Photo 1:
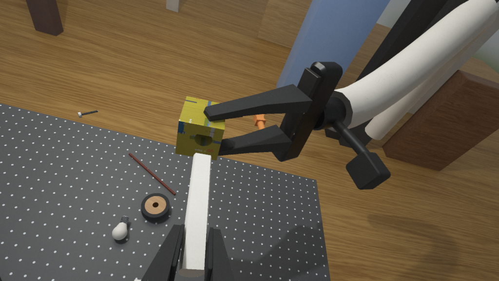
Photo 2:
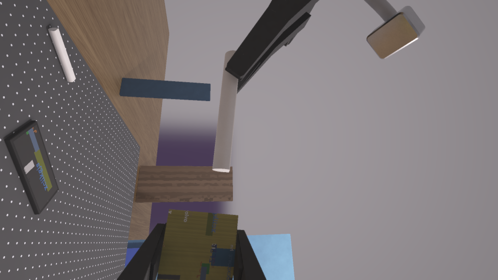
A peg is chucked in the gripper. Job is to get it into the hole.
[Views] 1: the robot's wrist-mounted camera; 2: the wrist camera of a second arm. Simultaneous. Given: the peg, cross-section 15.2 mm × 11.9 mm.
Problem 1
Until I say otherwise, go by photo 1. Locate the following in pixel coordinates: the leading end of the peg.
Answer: [202, 157]
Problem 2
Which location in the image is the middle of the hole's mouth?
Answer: [203, 139]
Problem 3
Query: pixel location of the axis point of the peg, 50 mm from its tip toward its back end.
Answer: [197, 209]
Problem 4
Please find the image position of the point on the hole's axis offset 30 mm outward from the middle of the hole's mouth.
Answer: [199, 162]
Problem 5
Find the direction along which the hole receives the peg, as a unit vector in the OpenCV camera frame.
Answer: [-0.03, -0.65, 0.76]
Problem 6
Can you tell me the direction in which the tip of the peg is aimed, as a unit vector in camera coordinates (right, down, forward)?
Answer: [-0.07, -0.67, 0.74]
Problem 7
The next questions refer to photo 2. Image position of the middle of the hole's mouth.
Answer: [210, 213]
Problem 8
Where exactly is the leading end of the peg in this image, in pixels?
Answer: [223, 170]
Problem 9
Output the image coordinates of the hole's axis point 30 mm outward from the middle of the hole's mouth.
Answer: [215, 169]
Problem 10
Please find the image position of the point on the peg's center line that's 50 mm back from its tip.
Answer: [229, 104]
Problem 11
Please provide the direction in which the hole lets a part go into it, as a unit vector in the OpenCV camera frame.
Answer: [-0.08, 0.94, -0.32]
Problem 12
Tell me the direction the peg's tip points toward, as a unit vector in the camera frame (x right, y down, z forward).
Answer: [-0.07, 0.96, -0.27]
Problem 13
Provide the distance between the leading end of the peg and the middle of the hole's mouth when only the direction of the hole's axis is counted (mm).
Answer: 29 mm
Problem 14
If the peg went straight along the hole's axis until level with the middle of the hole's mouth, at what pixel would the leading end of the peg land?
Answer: [218, 214]
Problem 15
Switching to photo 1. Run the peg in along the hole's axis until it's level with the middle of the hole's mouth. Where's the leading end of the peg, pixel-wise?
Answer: [206, 135]
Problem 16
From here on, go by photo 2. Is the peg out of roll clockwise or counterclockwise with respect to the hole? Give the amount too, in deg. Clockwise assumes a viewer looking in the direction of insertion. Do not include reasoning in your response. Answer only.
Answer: clockwise, 3°
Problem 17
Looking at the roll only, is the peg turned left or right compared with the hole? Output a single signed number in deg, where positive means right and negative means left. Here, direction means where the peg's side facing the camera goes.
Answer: -3
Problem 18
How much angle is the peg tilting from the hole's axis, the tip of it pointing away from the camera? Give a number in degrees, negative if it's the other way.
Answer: 3
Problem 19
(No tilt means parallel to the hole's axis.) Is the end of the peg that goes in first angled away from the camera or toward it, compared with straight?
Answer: away
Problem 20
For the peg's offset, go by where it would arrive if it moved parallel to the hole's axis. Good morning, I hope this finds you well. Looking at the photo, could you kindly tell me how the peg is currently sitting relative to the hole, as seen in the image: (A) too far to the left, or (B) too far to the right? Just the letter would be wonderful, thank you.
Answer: B
